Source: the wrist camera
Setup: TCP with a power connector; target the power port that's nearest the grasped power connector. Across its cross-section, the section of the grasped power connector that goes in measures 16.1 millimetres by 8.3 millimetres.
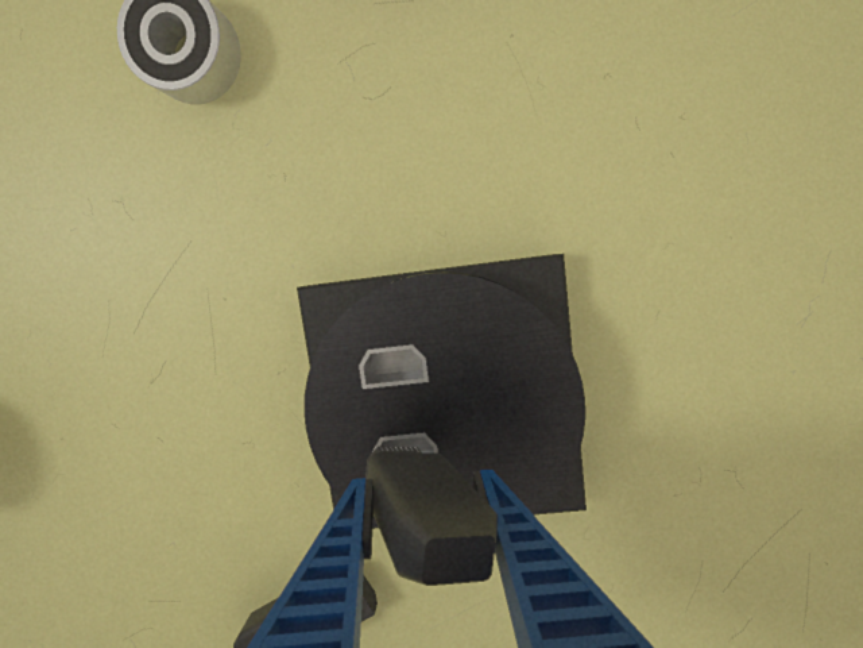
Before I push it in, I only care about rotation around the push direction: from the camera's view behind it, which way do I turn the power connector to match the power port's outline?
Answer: Counterclockwise
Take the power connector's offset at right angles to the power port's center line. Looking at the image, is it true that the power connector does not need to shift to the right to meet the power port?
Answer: No
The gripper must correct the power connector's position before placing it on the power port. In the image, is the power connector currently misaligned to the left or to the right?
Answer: To the left
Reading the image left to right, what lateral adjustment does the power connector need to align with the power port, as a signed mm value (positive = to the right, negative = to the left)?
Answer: +1.8 mm
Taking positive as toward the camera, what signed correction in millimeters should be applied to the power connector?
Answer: +0.8 mm
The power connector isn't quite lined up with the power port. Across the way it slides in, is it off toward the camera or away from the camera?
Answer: away
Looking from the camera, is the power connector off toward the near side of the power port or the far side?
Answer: Far side
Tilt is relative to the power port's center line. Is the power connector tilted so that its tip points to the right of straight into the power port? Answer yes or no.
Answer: no
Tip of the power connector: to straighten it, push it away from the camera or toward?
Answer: Toward
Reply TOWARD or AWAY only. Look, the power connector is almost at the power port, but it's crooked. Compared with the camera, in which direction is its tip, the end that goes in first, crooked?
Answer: AWAY
